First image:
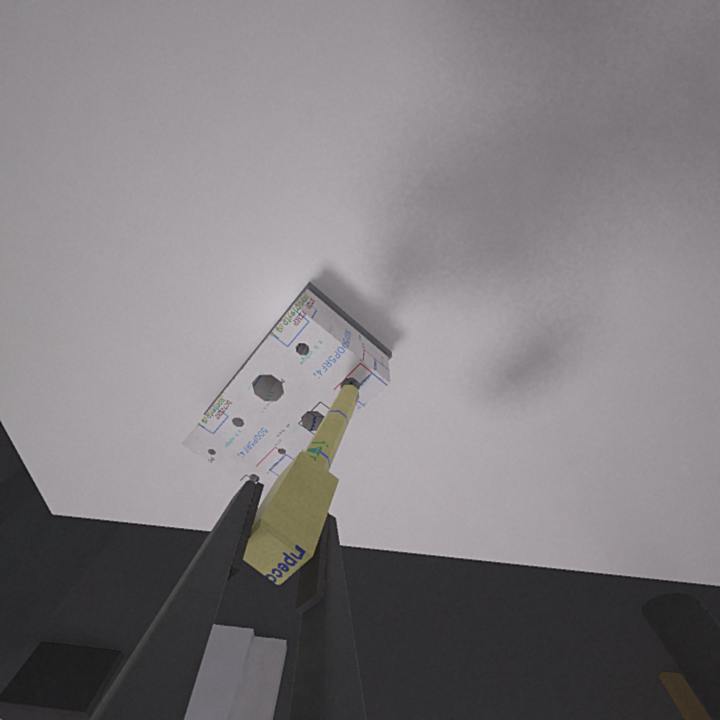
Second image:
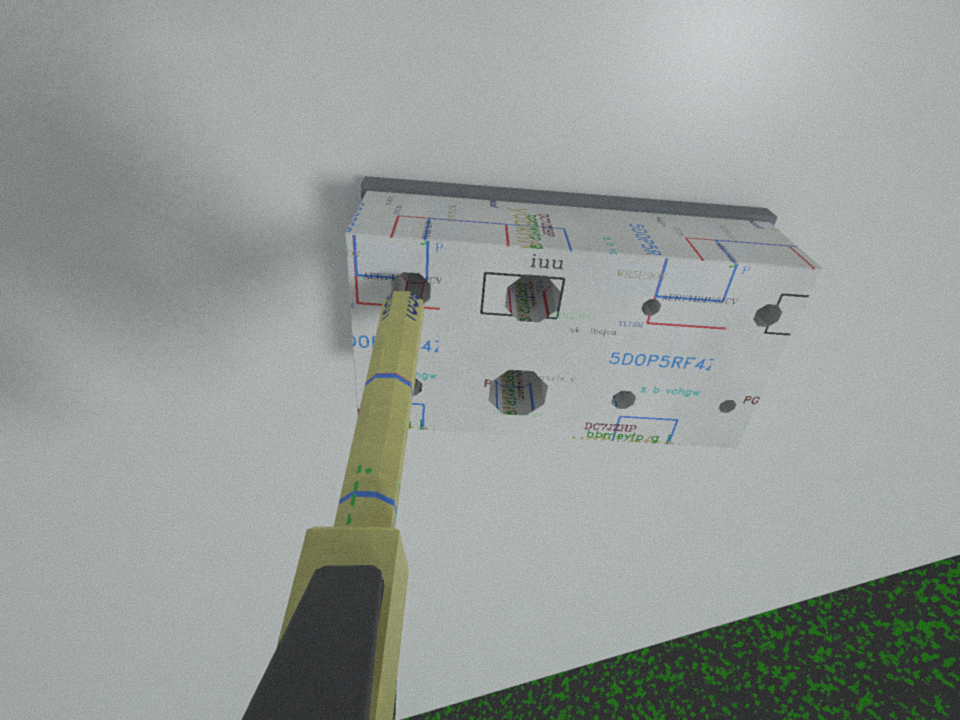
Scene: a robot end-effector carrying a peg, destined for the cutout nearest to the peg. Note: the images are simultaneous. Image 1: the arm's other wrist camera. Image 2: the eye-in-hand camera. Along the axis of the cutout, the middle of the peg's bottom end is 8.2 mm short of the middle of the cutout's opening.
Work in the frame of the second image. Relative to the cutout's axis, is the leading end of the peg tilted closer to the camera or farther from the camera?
Closer
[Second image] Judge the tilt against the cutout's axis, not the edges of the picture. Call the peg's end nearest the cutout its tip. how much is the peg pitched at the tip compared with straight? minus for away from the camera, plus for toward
+10°
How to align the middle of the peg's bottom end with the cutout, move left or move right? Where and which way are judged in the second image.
Right
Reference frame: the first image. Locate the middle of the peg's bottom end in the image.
[349, 393]
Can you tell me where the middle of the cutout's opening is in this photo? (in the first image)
[349, 386]
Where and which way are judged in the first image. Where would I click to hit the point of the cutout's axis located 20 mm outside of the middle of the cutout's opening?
[346, 409]
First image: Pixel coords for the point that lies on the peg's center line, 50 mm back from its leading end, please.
[318, 457]
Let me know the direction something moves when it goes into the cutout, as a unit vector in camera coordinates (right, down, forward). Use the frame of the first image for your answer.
[0.07, -0.44, 0.90]
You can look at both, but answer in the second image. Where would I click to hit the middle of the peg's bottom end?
[404, 306]
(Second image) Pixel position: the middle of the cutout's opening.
[410, 290]
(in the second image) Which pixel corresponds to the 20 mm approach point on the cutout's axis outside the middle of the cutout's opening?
[401, 333]
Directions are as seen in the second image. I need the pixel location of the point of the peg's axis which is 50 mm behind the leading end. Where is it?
[370, 493]
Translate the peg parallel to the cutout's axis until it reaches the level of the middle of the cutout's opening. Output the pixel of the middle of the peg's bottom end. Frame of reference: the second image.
[407, 290]
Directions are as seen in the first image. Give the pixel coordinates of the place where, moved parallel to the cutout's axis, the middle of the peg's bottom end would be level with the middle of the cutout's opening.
[350, 385]
